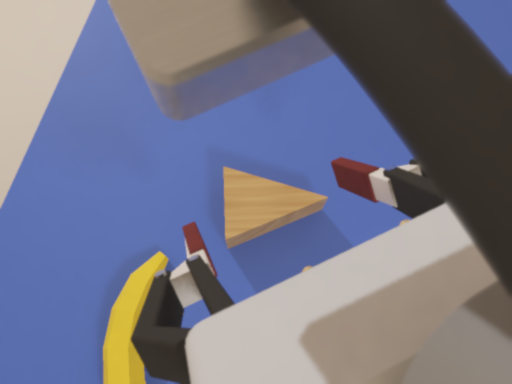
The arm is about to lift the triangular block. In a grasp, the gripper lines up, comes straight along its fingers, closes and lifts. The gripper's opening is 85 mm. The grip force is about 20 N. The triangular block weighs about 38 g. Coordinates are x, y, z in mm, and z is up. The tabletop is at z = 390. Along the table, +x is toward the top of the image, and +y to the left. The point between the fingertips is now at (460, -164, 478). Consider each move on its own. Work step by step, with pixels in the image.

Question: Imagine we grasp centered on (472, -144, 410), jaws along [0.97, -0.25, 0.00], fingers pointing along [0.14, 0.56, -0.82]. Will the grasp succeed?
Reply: Open fingertips: (223, 274) and (253, 167)
Their height above the table: 20 mm
Way in: clear.
The fingers overlap it by 17 mm from their tips.
Width at the pads: 53 mm
Once gripped, the pads press on it head-on.
Weight: about 38 g
Center of mass: (258, 206)
The pads can hold that.
Answer: Yes.

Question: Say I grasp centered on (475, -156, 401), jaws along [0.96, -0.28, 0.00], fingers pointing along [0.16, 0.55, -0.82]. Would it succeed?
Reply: Open fingertips: (238, 271) and (270, 168)
Their height above the table: 11 mm
Way in: clear.
The fingers overlap it by 27 mm from their tips.
Width at the pads: 46 mm
Once gripped, the pads press on it about 20° from head-on.
Weight: about 38 g
Center of mass: (258, 206)
The pads can hold that.
Answer: Yes.
